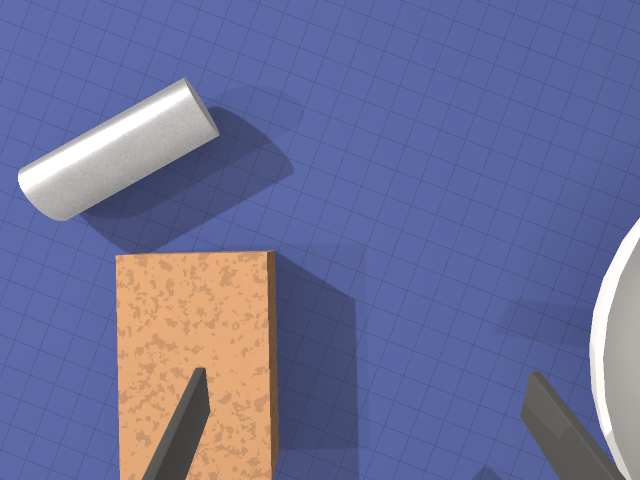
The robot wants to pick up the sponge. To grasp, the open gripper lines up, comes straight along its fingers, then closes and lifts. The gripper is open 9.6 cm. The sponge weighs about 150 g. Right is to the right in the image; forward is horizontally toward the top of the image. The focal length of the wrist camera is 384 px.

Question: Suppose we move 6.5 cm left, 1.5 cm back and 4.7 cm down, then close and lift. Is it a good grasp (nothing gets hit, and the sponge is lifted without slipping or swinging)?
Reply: Yes.
